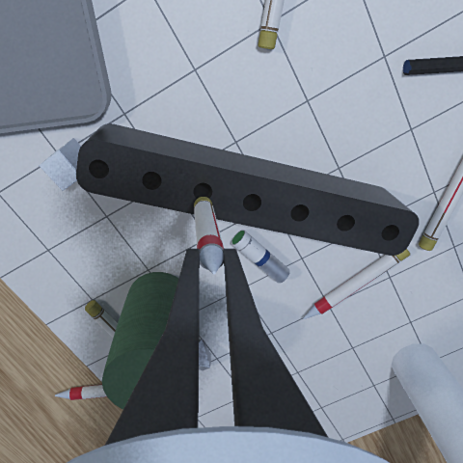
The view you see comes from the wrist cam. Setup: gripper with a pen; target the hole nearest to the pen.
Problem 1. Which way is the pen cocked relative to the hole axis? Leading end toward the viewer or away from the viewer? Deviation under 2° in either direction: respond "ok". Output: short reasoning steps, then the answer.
Leading end at (203, 205)
50 mm back along its center line: (207, 230)
If it were straight, that would be at (205, 248)
The difference has a component of 16.6 px toward the viewer
At about 1.94 px/mm, that's 16.6 / 1.94 = 8.6 mm
Its rear end leans asin(8.6 / 50) = 10° that way, so its leading end points away from the viewer
So: Away
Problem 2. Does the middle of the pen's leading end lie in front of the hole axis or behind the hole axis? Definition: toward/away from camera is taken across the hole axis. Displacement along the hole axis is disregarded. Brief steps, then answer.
Leading end at (203, 205), hole at (202, 191)
Gap along the axis ≈ 11.8 mm
Pushed straight in, it lands at (202, 197)
Its miss has a component of 5.6 px away from the viewer
Scale that way ≈ 1.55 px/mm
Offset = 5.6 / 1.55 = 3.6 mm
So: Behind
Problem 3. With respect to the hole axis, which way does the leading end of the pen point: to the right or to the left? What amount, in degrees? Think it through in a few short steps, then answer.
Leading end at (203, 205)
50 mm back along its center line: (207, 230)
If it were straight, that would be at (205, 248)
The difference has a component of 2.9 px to the right
At about 2.19 px/mm, that's 2.9 / 2.19 = 1.3 mm
Its rear end leans asin(1.3 / 50) = 1° that way, so its leading end points to the left
So: Left, 1°
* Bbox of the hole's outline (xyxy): [193, 182, 212, 200]
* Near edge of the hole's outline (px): (202, 182)
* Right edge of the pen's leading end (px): (210, 204)
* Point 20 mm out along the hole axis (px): (203, 205)
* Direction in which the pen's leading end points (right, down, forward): [-0.06, -0.25, 0.97]
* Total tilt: 10°
